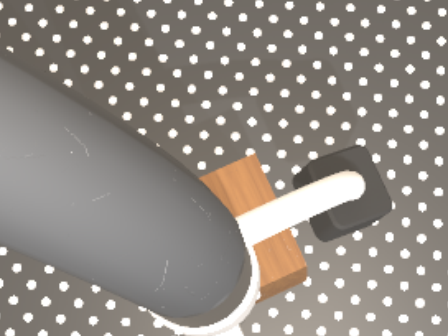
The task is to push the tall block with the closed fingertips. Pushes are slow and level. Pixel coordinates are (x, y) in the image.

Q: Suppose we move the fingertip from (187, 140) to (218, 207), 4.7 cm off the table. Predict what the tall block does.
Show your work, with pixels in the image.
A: In the image, it goes mostly down.
The center of mass is at (254, 232).
The push's line passes left of the center of mass.
Pushing down, left of the center of mass, turns it counterclockwise.
Answer: It slides, and turns counterclockwise by about 10° (seen from above).
